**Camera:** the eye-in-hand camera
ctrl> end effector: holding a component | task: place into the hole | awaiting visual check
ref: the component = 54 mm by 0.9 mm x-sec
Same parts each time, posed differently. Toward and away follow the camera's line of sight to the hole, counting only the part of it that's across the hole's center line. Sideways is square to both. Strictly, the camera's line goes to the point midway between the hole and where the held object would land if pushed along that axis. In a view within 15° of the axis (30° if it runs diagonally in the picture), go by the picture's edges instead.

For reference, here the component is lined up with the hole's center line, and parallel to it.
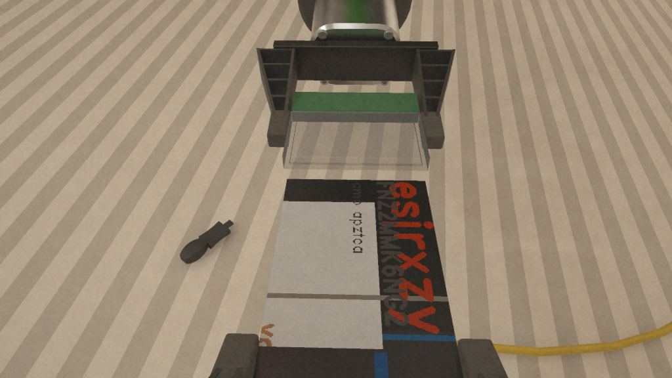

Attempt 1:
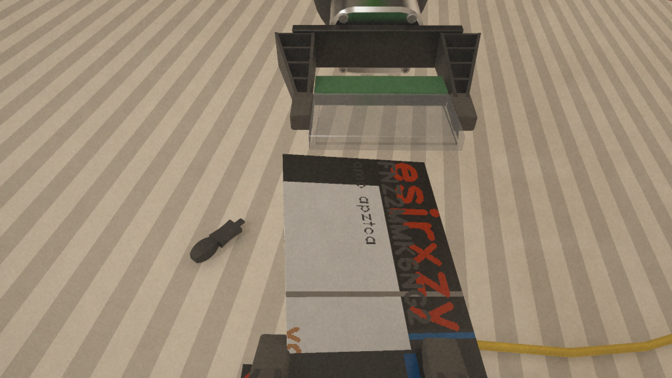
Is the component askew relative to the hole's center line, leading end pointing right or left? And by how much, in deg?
left, 5 degrees
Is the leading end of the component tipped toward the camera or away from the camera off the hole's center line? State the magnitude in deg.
toward, 13 degrees
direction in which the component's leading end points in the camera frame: [-0.09, -0.78, 0.62]

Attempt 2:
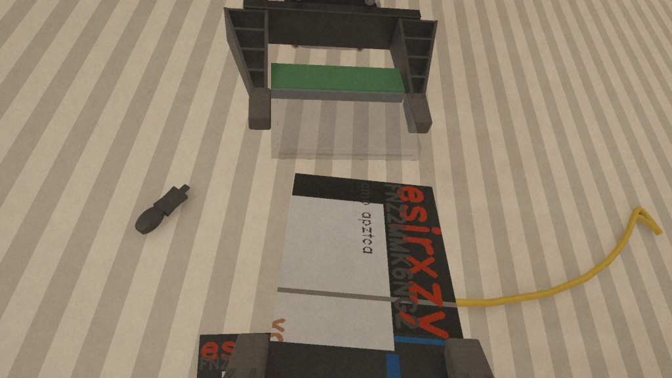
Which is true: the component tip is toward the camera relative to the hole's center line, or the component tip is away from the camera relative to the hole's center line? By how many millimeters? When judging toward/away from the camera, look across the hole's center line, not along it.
away, 6 mm
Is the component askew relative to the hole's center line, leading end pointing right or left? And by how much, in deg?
right, 5 degrees
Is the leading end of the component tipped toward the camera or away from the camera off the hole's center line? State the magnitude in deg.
away, 11 degrees
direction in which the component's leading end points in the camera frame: [0.03, -0.66, 0.75]

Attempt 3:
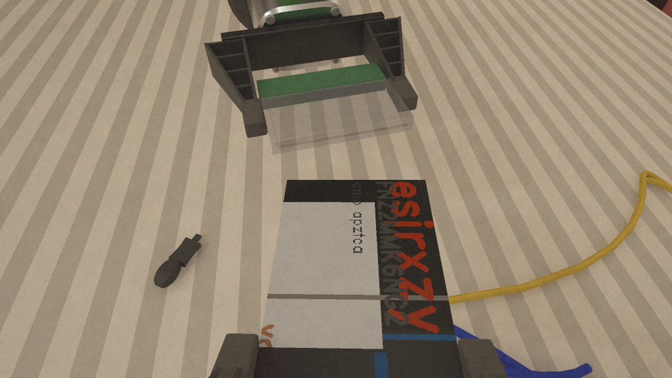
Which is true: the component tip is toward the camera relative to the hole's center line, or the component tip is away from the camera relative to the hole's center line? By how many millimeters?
away, 9 mm
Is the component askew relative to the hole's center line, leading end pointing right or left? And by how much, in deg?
right, 15 degrees
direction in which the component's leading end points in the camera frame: [0.03, -0.66, 0.75]

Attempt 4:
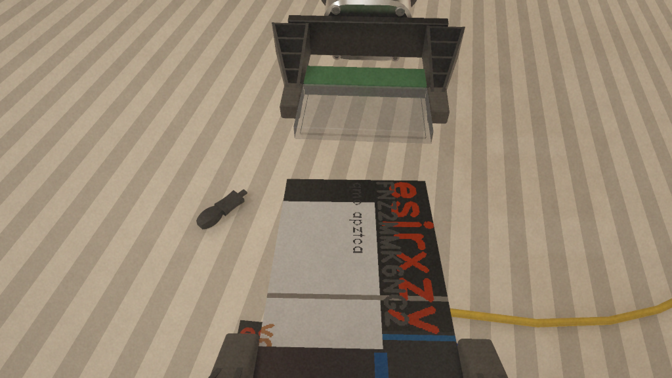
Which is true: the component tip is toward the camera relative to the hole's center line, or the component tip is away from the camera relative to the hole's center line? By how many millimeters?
away, 2 mm
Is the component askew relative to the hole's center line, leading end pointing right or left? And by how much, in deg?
left, 2 degrees
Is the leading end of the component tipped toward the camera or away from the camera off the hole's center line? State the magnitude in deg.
away, 3 degrees
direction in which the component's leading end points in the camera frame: [0.03, -0.66, 0.75]
